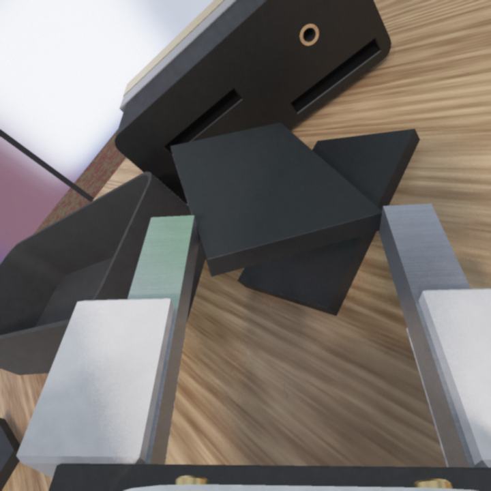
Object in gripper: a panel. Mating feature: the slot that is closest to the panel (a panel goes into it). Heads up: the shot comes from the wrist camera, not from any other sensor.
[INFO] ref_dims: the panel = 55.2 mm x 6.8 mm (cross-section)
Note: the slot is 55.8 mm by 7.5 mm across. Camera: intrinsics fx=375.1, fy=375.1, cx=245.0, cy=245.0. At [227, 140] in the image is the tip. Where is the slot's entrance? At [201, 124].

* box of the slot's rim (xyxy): [164, 89, 241, 155]
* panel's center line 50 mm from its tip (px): [258, 184]
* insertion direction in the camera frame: [-0.12, -0.66, 0.74]
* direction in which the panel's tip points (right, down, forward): [-0.27, -0.56, 0.78]
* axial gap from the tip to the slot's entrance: 50 mm
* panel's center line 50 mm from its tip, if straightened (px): [237, 199]
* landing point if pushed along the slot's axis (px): [220, 102]
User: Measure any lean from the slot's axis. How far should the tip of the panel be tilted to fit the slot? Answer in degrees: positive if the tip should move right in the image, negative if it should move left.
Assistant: +10°
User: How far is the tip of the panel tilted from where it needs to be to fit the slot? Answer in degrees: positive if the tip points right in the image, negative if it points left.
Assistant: -10°
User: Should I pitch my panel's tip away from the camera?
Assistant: No.
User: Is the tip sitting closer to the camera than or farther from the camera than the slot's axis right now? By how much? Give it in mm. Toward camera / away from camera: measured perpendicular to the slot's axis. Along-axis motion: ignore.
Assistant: closer, 12 mm
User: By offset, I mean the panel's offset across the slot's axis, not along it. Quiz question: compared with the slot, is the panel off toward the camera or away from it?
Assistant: Toward it
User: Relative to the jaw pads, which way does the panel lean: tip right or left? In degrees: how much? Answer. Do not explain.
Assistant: left, 18°
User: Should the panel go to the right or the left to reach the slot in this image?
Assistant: The left
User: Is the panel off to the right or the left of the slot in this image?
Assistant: The right
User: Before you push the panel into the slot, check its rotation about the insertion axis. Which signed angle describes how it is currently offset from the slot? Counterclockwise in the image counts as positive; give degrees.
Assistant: -32°
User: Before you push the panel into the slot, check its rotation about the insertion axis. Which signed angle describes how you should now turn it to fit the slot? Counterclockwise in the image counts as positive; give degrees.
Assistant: +32°
